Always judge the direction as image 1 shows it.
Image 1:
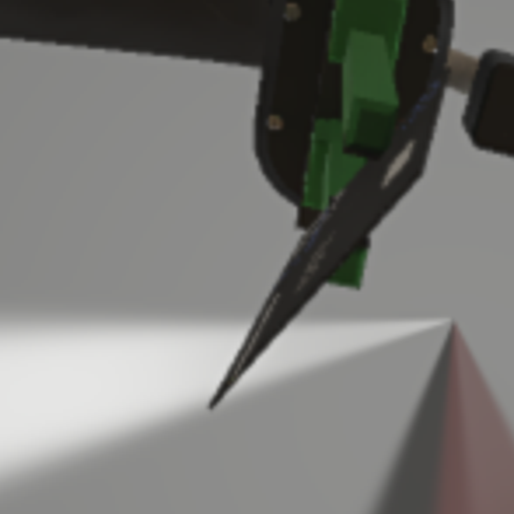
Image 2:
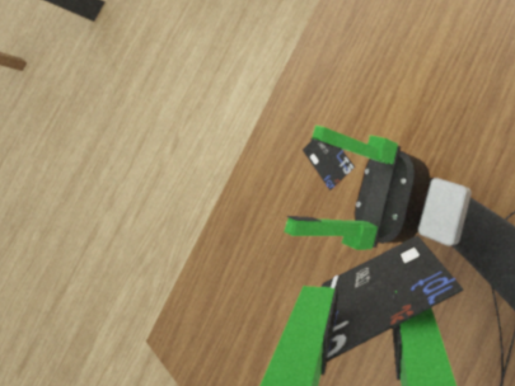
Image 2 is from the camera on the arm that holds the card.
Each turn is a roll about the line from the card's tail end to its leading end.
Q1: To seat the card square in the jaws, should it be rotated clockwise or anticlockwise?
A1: Anticlockwise

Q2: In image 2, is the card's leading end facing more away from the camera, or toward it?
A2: Away
